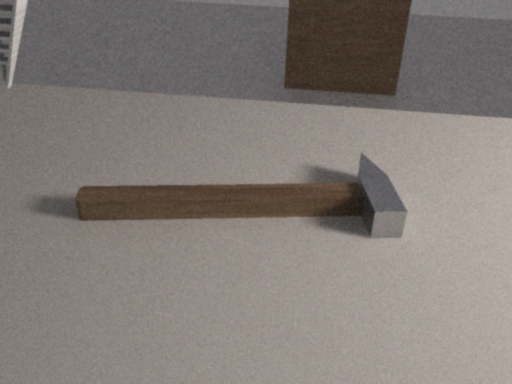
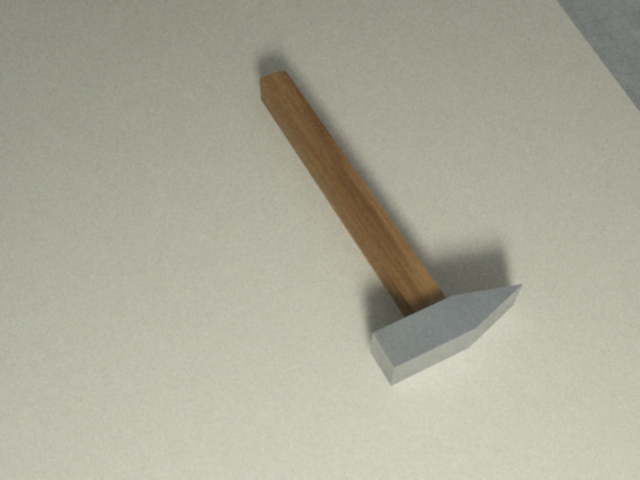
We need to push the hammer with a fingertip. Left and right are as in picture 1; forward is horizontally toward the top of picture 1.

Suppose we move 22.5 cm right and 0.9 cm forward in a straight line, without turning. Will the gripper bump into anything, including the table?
No.
